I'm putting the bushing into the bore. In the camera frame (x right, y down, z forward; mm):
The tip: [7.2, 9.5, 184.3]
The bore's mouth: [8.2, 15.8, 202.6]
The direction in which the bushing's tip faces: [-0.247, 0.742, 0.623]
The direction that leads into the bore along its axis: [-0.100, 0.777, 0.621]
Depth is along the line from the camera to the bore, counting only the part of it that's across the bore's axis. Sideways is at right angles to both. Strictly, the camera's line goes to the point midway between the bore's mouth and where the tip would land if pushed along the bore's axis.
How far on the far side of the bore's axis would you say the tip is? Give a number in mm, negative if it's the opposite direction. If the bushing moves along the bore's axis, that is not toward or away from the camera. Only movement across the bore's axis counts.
-11

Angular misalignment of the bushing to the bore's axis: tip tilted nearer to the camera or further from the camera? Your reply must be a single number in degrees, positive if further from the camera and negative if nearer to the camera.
0

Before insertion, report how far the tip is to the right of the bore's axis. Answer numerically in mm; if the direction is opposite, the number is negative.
-1

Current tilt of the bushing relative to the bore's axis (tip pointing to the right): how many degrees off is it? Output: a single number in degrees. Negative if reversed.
-9
